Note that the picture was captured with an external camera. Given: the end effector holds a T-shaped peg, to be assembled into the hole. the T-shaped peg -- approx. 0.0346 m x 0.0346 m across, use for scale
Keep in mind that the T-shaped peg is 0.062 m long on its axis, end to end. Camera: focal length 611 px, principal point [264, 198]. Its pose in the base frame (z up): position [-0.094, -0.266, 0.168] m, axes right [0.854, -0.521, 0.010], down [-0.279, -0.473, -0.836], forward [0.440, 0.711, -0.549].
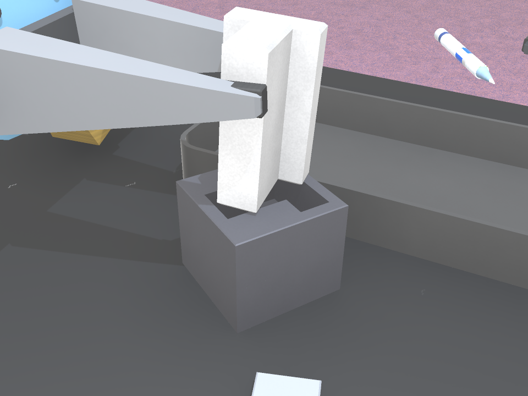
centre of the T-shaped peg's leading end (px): [252, 186]
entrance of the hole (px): [259, 192]
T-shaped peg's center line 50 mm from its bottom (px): [261, 63]
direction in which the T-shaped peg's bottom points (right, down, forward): [-0.07, 0.82, 0.57]
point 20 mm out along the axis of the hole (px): [260, 146]
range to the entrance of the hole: 23.3 cm
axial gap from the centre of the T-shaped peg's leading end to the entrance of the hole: 1.1 mm
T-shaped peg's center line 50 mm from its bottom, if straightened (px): [252, 61]
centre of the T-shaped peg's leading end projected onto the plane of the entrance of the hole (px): [252, 188]
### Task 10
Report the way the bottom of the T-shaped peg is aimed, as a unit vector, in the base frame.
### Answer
[-0.04, 0.05, -1.00]
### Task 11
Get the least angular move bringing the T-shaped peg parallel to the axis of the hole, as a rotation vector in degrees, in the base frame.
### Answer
[-3, -2, 0]
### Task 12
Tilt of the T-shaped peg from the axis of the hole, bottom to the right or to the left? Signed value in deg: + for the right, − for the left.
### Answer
-3
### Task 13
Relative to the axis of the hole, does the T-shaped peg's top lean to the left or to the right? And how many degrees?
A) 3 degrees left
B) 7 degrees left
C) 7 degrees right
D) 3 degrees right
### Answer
D
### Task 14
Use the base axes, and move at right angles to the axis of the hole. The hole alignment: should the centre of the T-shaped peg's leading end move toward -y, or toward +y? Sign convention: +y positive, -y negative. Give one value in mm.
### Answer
-3.6
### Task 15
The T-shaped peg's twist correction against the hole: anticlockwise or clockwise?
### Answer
The twist correction is clockwise.
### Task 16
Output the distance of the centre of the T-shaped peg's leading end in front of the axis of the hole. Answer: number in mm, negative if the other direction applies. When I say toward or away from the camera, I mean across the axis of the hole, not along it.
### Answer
-2.6
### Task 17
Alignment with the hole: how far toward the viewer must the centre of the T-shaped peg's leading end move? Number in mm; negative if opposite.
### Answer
2.6
